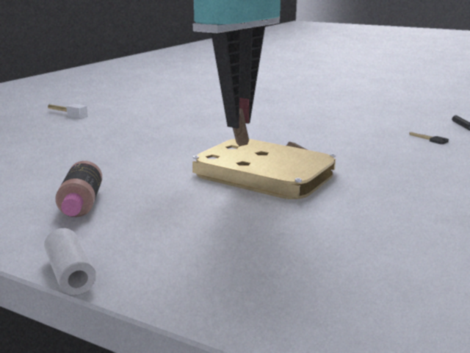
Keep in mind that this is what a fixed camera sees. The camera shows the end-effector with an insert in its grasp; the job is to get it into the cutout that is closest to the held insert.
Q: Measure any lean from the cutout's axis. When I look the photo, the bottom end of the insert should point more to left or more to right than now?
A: left
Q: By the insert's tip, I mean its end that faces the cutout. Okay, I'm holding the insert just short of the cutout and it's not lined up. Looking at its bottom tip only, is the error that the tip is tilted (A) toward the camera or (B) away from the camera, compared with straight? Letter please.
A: B
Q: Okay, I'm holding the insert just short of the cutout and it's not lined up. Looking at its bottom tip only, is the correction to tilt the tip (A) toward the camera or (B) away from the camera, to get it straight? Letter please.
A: A
